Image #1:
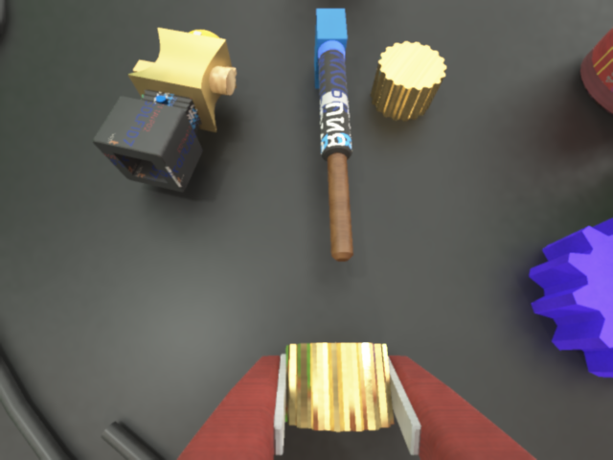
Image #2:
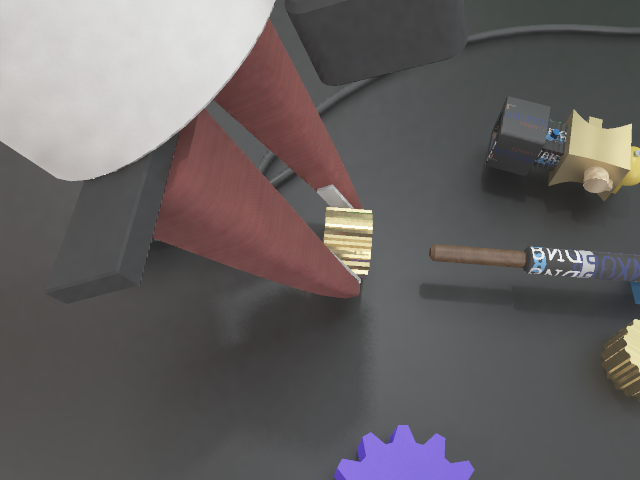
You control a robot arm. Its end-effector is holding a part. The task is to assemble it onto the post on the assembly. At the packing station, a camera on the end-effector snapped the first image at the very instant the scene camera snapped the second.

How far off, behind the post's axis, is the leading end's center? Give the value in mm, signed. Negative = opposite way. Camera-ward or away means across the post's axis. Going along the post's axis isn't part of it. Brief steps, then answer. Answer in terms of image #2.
Image #2: leading end at (368, 244), post at (430, 252)
Image #1: leading end at (335, 345), post at (342, 259)
Let g be the gap along the axis, d the offset away from image #2's camera, and s the offset downward in image #2
s ≈ -1.3 mm
In image #2 it looks 22.4 mm out along the axis: 0.98 g + 0.2 d = 22.4
In image #1 it looks -3.0 mm across the axis (right is positive): -0.63 d + 0.78 s = -3.0
Solving: g = 22.2 mm, d = 3.2 mm
Final answer: 3.2

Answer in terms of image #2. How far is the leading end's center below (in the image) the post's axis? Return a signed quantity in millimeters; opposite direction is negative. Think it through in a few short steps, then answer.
Leading end at (368, 244), post at (430, 252)
Gap along the axis ≈ 22.2 mm
Pushed straight on, it lands at (428, 248)
Its miss has a component of 3.4 px toward the top of the picture
Scale that way ≈ 2.73 px/mm
Offset = 3.4 / 2.73 = 1.2 mm
Final answer: -1.2
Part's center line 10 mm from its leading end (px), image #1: (337, 389)
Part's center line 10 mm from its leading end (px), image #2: (341, 242)
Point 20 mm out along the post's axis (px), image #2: (375, 248)
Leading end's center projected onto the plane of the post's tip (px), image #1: (332, 262)

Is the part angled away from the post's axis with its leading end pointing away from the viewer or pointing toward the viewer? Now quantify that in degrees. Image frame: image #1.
0 degrees
